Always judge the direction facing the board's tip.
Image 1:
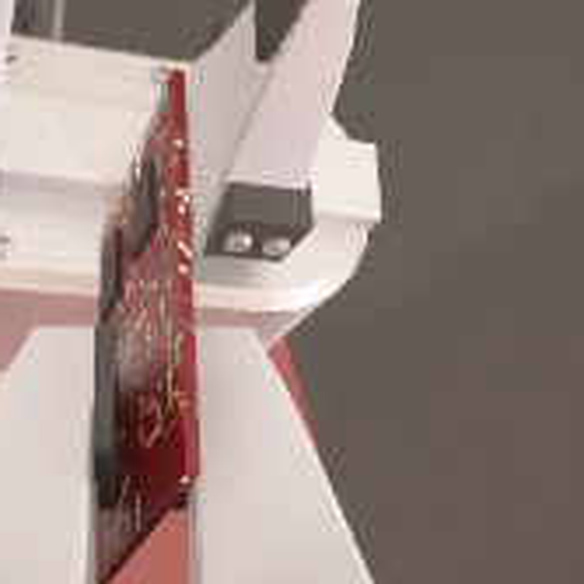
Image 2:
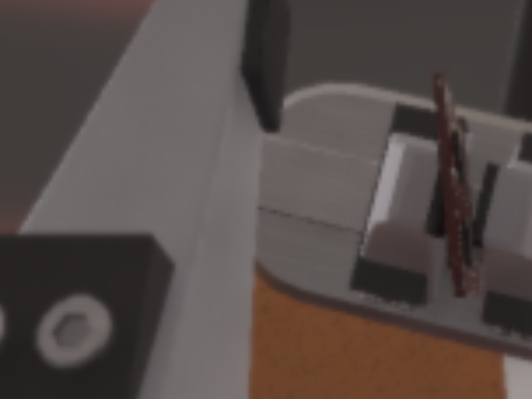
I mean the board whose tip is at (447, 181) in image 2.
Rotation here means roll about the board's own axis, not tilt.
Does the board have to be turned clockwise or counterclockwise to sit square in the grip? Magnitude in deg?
19° clockwise
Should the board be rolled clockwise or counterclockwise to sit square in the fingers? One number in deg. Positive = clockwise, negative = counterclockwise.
+19
